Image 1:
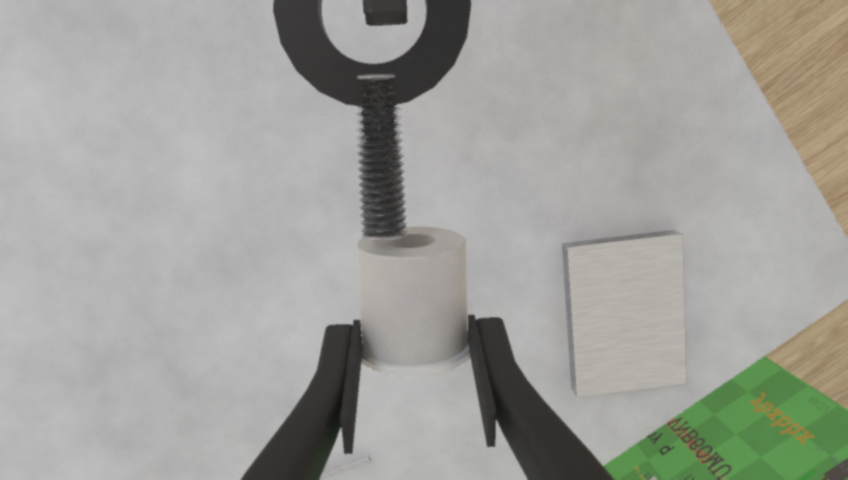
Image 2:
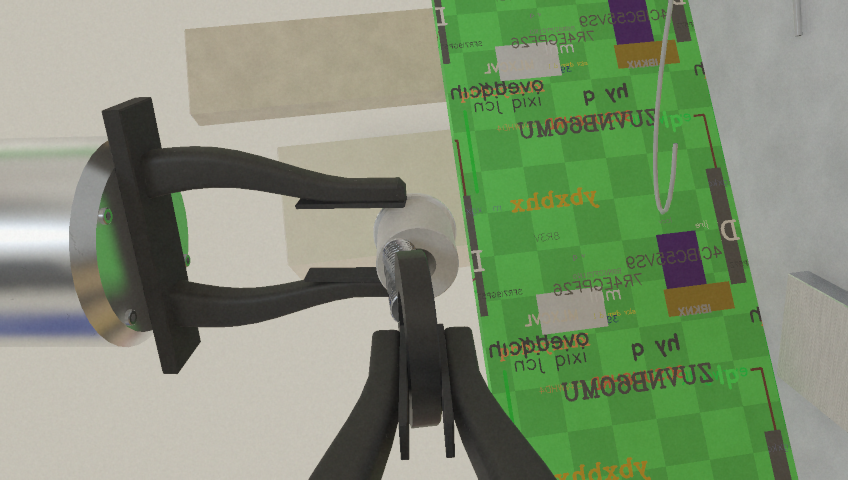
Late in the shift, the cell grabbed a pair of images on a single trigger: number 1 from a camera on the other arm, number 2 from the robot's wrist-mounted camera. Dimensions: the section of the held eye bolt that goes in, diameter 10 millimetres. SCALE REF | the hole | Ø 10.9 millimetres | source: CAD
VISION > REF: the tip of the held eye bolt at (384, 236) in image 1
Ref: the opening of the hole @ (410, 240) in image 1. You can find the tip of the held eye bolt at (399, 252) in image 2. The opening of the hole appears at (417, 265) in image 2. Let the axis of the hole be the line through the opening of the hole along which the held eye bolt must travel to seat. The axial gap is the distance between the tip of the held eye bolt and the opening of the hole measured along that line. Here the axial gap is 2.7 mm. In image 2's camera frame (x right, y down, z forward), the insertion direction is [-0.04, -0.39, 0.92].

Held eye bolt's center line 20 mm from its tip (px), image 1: (379, 141)
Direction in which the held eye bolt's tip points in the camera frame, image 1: [0.04, 0.98, 0.21]
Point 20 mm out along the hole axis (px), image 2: (420, 297)
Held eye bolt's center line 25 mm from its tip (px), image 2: (407, 293)
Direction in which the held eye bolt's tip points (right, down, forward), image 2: [-0.12, -0.38, 0.92]
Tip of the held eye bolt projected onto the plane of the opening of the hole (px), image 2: (399, 249)
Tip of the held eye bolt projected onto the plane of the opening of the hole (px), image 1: (385, 248)

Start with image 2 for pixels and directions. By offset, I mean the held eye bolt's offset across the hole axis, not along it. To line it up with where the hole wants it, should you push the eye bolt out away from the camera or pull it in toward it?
Push out

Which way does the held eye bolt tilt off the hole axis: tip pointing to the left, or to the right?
Left

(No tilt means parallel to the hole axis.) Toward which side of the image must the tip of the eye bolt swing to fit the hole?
Right
